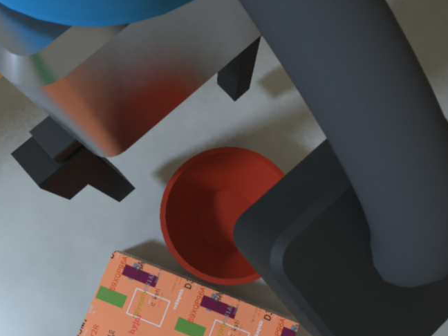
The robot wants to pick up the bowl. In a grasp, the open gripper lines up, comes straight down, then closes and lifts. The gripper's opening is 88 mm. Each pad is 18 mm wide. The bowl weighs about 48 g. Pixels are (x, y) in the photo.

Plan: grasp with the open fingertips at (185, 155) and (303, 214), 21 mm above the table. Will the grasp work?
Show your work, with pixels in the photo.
Way in: clear.
The fingers overlap it by 12 mm from their tips.
Width at the pads: 79 mm
Once gripped, the pads press on it about 20° from head-on.
Weight: about 48 g
Center of mass: (228, 217), 24 mm horizontally from the middle of where it's gripped
The pads can hold that.
Answer: Yes
